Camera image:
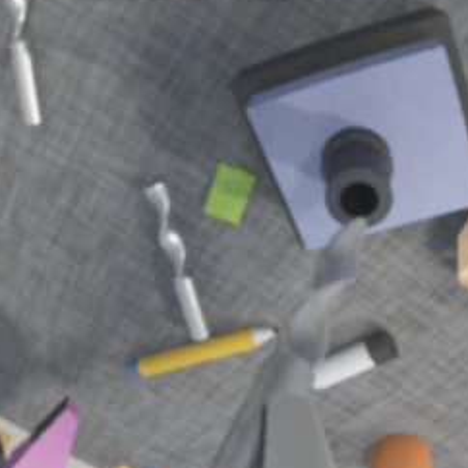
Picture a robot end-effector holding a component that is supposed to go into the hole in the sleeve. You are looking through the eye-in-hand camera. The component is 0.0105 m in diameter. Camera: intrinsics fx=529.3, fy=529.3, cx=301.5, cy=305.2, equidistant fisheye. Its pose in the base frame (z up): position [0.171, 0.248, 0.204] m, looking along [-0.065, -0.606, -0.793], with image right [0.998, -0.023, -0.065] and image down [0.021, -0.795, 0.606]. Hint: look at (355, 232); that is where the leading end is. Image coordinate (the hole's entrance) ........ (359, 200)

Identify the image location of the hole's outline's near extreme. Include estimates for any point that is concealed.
(358, 181)

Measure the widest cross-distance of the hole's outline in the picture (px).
41

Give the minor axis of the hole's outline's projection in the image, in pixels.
36

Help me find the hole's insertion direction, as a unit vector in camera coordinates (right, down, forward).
[0.06, -0.61, 0.79]

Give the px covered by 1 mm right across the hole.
3.7

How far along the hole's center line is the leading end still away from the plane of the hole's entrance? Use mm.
11 mm

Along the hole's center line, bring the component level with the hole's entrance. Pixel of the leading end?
(354, 212)

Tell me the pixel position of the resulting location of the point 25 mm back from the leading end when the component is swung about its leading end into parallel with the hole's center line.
(357, 290)

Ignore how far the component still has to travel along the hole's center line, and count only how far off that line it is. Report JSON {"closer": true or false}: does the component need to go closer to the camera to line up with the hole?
{"closer": true}

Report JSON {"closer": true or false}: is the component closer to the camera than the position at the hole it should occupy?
{"closer": false}

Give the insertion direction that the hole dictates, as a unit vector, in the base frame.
[0.00, 0.00, -1.00]

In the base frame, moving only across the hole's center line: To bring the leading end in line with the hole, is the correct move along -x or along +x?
+x

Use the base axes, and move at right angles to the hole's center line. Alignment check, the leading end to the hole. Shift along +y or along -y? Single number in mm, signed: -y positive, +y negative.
-4

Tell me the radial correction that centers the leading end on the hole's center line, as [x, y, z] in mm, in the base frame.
[1.2, 3.8, 0.0]

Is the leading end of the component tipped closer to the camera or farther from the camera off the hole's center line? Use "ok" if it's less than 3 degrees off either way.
closer

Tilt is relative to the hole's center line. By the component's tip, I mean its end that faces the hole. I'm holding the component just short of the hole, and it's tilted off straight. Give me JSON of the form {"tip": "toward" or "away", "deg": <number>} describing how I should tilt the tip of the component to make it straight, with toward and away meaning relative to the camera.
{"tip": "away", "deg": 5}

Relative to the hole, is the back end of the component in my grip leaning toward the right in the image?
No

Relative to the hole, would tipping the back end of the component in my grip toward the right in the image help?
Yes

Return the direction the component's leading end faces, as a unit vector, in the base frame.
[0.27, 0.10, -0.96]
